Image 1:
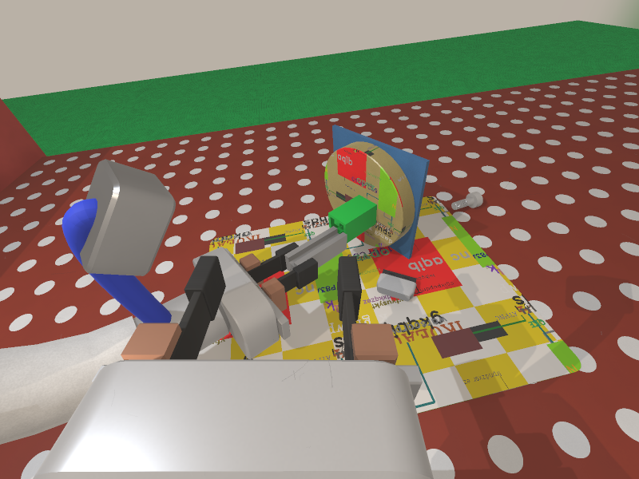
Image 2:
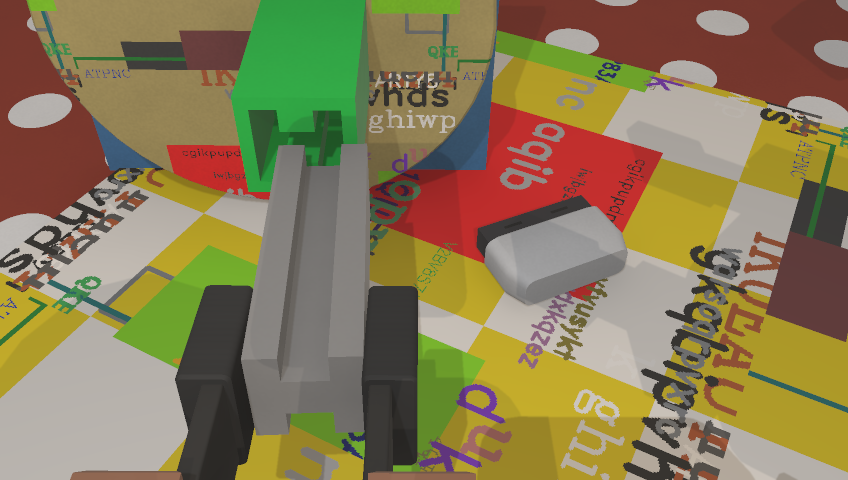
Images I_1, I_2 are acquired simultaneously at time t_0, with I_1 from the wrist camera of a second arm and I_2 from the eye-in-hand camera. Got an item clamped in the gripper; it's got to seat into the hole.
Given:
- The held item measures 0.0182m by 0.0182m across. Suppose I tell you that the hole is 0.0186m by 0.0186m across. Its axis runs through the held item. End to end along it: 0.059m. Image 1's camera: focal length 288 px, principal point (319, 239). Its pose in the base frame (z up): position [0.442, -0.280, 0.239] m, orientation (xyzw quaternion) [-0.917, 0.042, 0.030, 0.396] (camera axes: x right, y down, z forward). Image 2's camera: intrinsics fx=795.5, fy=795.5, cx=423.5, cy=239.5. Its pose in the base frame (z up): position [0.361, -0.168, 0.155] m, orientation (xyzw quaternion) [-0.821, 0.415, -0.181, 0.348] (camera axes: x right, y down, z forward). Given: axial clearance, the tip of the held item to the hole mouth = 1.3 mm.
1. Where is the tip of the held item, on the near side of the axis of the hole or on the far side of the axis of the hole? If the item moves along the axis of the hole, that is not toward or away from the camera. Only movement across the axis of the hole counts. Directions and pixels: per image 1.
Far side

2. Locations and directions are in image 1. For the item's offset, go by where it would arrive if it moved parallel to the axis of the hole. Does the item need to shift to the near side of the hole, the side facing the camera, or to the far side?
near

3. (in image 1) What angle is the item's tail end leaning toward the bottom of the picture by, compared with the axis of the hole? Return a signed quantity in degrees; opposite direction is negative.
-1.0

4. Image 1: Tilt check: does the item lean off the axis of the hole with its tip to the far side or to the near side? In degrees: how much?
Far side, 5.0°

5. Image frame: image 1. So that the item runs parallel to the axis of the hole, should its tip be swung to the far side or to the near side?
Near side
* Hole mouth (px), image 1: (337, 228)
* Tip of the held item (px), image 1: (340, 237)
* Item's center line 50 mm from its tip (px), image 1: (300, 262)
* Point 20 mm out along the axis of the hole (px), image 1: (321, 238)
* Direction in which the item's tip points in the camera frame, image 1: [0.75, -0.45, 0.49]
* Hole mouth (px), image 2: (299, 147)
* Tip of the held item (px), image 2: (326, 180)
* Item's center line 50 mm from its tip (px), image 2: (311, 354)
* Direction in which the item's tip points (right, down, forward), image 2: [-0.05, -0.63, 0.77]
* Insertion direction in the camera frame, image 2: [0.00, -0.69, 0.72]
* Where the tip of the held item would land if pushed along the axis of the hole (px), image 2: (326, 176)
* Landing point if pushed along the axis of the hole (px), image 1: (341, 236)
